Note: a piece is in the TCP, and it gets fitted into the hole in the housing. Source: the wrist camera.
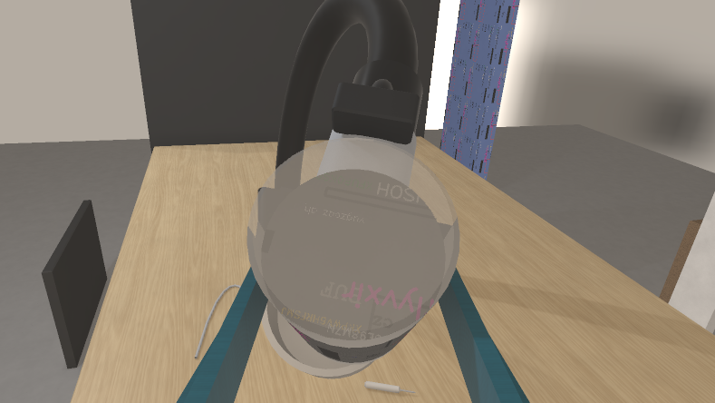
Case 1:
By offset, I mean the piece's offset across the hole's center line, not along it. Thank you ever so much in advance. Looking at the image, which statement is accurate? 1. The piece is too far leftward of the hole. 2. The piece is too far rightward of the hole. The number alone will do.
2
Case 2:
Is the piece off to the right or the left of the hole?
It's off to the right.
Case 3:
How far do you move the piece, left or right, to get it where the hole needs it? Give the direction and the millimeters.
12 mm left
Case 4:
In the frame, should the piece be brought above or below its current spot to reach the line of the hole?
Above
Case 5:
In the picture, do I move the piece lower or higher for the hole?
Move it higher in the picture.
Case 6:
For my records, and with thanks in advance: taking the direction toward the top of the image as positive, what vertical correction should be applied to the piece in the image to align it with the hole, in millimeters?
+2 mm
